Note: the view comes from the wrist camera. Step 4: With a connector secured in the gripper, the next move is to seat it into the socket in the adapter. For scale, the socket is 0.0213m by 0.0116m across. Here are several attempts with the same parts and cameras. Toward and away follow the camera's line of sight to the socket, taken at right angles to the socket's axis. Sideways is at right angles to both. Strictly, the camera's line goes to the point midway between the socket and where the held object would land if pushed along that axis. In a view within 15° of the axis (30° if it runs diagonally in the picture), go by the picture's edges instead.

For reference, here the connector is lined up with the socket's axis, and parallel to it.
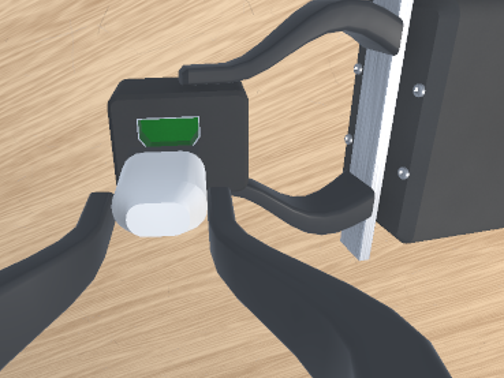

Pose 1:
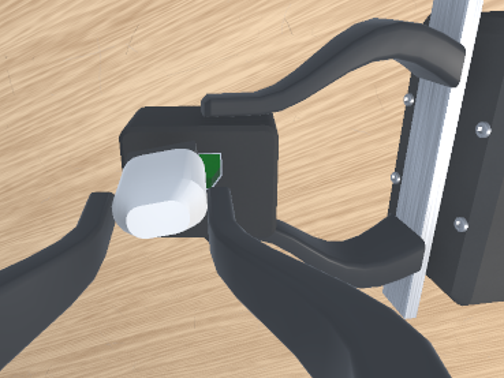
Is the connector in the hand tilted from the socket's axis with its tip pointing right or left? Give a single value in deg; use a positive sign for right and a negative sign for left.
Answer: -6

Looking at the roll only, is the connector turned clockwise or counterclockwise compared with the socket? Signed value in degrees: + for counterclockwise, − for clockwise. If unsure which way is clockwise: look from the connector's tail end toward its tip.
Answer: +9

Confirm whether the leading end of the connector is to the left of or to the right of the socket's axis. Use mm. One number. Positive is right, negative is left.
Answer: -7.2
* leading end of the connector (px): [165, 162]
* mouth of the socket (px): [186, 171]
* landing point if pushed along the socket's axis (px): [167, 158]

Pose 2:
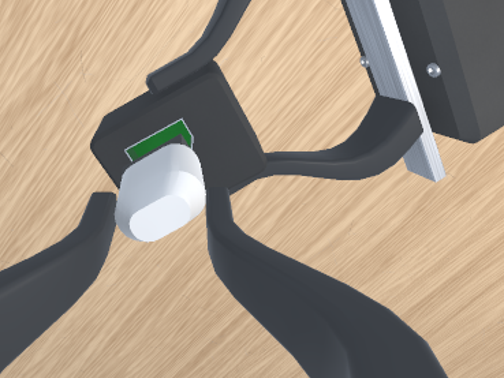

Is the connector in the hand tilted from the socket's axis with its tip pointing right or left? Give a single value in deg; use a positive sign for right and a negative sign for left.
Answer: -2

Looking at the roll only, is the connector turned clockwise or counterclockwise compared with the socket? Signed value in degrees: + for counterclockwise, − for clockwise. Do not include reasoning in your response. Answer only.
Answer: +1

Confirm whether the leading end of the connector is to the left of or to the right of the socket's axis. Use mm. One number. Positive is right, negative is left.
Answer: +0.1
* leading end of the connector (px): [161, 164]
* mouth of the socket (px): [162, 149]
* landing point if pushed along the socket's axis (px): [162, 149]

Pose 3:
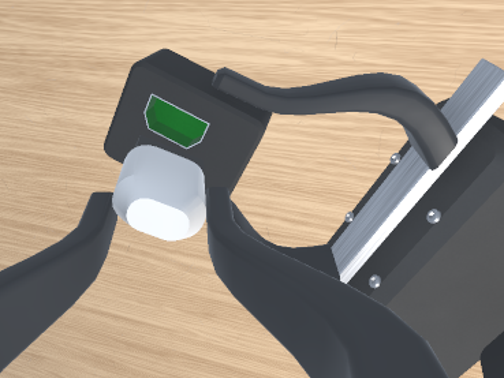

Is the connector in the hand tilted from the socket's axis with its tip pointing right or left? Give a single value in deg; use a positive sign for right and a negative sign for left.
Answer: -16

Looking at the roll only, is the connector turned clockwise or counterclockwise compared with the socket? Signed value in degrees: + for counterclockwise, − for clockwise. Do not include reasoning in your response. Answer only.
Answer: 0

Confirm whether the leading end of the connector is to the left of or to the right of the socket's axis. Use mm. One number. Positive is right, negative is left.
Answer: +3.6
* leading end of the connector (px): [165, 162]
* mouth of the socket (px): [173, 124]
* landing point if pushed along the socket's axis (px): [184, 140]

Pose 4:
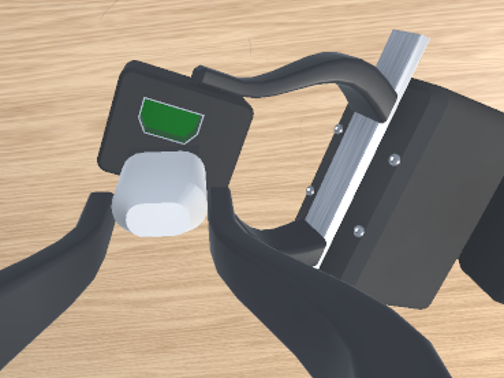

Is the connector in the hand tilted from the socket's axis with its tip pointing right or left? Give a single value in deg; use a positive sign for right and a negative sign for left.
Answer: +3

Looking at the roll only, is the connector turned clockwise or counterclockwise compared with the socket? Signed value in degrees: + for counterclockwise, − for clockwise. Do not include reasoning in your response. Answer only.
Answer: +20

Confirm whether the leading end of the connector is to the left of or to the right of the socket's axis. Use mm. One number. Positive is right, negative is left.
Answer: -1.8
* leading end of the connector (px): [165, 162]
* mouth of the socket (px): [169, 122]
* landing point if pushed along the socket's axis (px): [164, 139]

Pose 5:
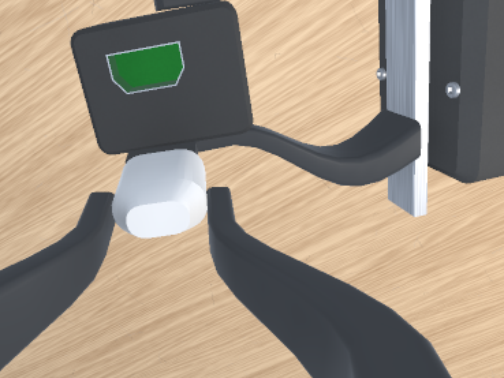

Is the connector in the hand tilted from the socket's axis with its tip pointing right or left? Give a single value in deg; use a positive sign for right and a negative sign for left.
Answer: -5

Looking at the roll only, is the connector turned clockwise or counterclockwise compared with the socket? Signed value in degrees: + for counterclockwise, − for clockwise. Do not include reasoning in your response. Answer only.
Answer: -2

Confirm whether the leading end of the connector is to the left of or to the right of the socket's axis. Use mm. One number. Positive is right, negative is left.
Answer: +17.9
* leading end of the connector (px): [165, 162]
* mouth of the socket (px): [147, 69]
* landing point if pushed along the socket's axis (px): [167, 157]

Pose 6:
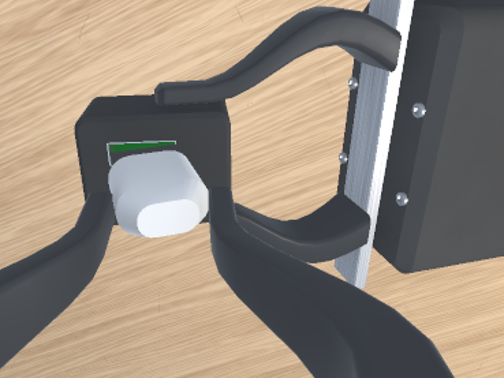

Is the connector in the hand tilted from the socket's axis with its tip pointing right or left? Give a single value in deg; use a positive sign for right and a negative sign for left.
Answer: -14

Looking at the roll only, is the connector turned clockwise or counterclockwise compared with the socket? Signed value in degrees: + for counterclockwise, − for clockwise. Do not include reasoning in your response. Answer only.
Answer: 0

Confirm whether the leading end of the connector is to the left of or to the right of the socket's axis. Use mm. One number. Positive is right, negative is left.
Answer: +1.1
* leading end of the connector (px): [145, 164]
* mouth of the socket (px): [143, 159]
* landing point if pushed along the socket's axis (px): [148, 153]
